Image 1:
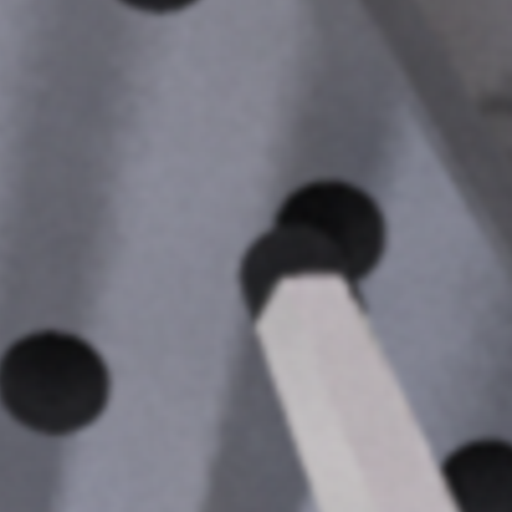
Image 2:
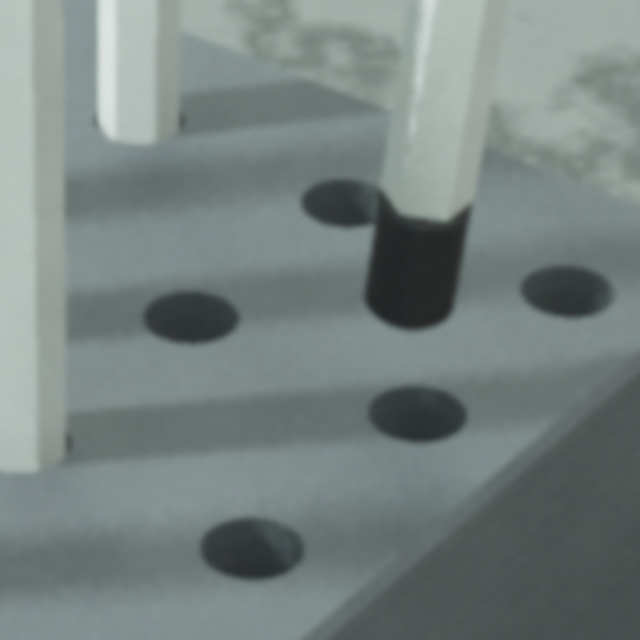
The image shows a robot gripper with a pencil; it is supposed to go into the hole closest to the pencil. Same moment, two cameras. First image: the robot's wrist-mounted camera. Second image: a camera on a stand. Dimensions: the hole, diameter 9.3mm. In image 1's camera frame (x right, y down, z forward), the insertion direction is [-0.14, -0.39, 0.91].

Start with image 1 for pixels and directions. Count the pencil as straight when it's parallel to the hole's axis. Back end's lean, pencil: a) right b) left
a
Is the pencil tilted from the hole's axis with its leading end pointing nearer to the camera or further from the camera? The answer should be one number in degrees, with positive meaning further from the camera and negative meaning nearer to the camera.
+1.5
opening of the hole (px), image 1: [330, 234]
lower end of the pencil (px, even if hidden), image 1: [291, 272]
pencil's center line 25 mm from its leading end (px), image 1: [331, 371]
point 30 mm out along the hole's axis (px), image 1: [324, 352]
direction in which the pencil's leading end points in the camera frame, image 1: [-0.27, -0.37, 0.89]
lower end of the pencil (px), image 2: [407, 308]
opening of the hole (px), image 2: [417, 414]
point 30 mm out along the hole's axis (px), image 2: [436, 133]
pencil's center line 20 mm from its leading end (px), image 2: [436, 134]
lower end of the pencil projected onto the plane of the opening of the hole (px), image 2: [402, 398]
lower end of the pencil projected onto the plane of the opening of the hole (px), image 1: [294, 236]
